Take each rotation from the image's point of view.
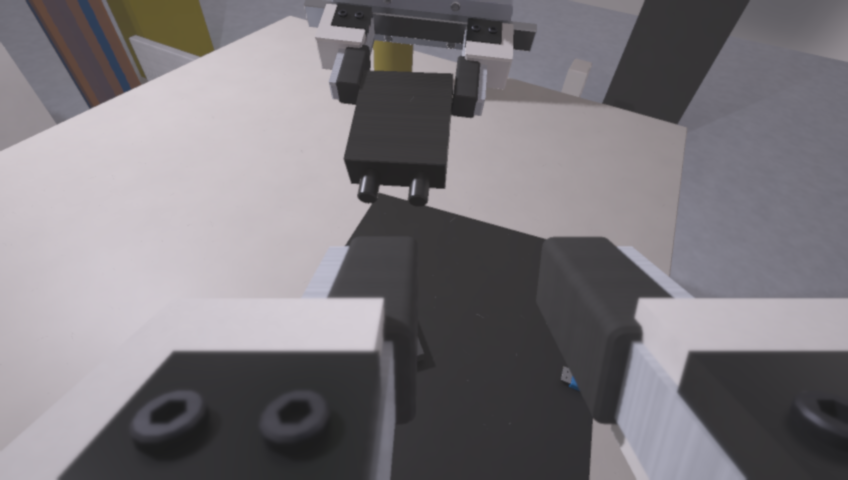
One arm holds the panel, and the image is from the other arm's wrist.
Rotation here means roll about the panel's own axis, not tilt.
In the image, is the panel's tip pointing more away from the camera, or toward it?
Toward
